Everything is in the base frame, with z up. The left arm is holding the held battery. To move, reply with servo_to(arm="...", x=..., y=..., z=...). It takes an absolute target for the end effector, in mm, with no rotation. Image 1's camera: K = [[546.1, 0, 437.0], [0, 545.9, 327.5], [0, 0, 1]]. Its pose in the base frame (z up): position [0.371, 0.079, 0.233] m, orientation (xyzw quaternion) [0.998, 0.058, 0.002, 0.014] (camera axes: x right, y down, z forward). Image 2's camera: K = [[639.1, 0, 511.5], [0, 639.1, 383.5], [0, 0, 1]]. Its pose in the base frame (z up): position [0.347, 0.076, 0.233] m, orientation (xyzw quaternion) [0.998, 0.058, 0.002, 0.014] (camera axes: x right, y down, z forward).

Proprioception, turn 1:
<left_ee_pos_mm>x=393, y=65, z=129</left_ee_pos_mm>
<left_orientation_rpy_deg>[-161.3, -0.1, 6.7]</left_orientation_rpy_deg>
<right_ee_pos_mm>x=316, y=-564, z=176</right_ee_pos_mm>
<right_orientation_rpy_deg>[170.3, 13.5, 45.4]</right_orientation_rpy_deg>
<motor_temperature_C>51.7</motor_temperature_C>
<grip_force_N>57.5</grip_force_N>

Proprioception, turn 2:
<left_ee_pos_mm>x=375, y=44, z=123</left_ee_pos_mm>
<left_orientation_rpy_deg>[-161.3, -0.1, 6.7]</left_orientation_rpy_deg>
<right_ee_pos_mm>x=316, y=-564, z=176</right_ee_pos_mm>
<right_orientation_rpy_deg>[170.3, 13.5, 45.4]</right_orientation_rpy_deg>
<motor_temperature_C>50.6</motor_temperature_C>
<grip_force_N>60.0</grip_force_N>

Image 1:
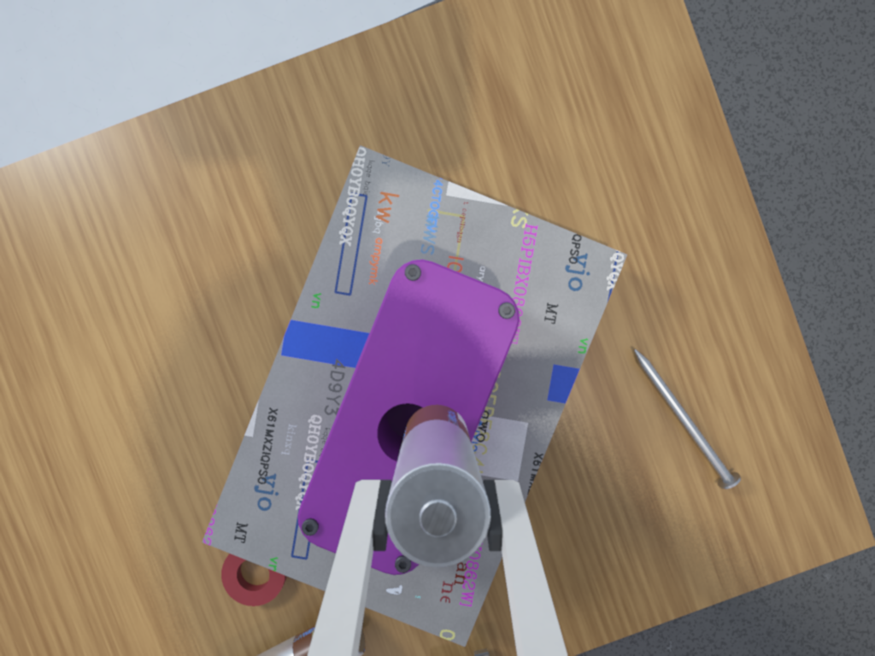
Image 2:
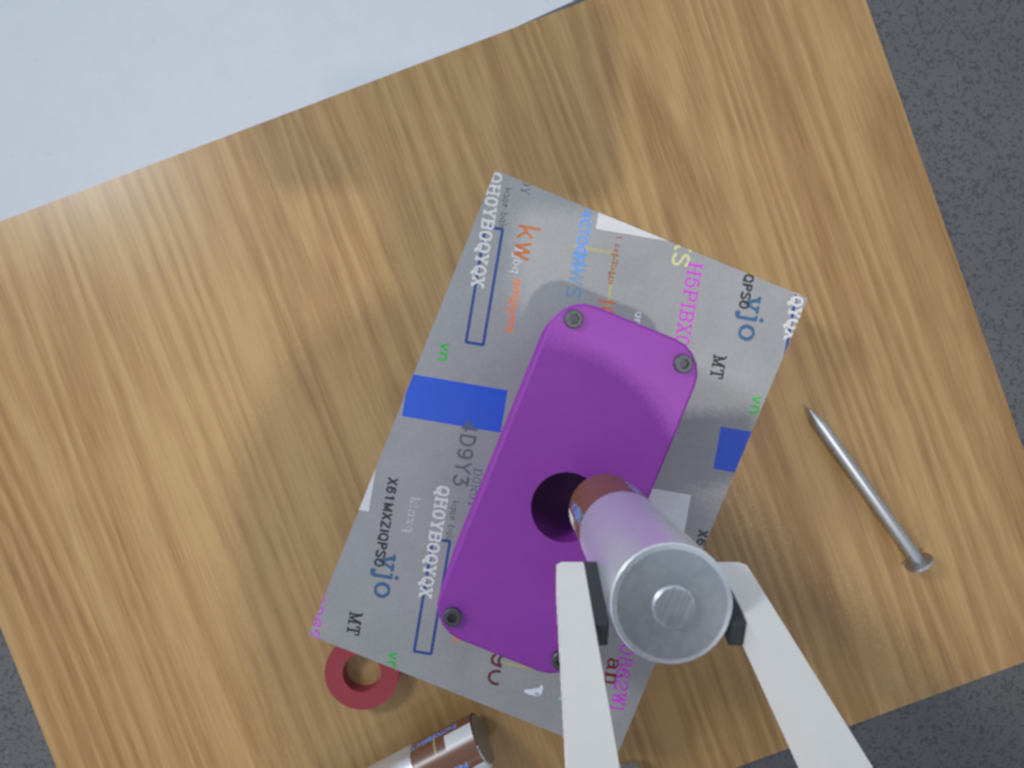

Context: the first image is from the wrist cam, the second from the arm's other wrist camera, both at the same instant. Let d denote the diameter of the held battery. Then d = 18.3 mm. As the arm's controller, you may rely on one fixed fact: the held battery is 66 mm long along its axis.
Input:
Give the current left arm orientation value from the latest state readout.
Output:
[-161.3, -0.1, 6.7]
